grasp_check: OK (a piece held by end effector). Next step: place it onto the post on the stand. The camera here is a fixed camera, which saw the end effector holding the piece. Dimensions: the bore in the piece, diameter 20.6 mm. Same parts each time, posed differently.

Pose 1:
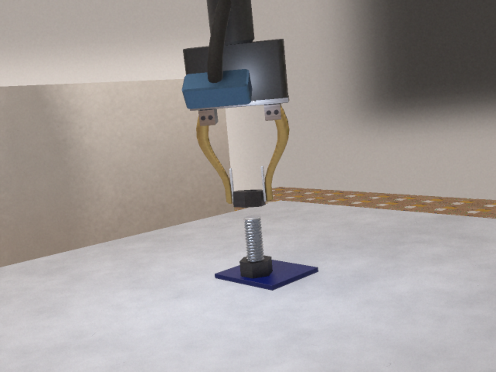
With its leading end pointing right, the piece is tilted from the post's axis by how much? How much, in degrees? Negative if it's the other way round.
-2

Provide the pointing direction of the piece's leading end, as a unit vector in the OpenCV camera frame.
[0.05, 1.00, 0.06]

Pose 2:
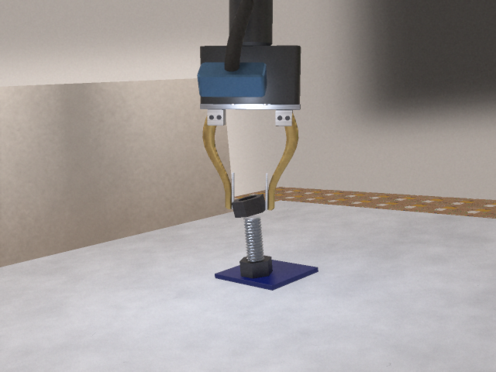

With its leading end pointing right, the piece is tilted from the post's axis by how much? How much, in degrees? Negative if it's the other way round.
9

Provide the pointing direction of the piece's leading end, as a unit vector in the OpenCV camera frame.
[0.24, 0.96, 0.12]
